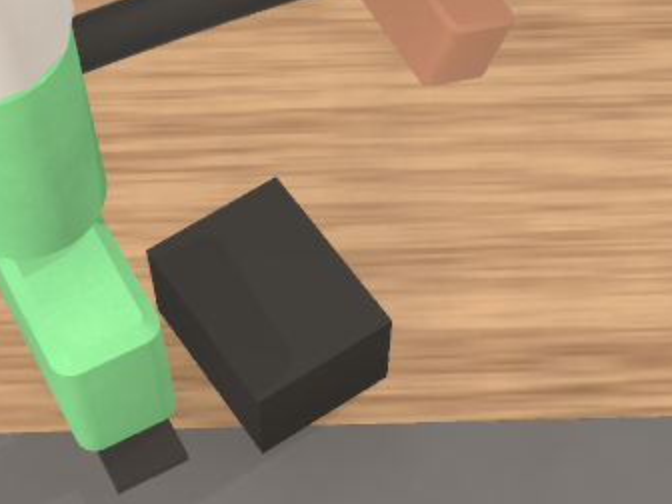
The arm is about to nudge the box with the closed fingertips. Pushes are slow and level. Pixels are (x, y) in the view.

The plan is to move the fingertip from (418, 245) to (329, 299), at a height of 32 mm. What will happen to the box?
It slides, and turns clockwise by about 10° (seen from above).
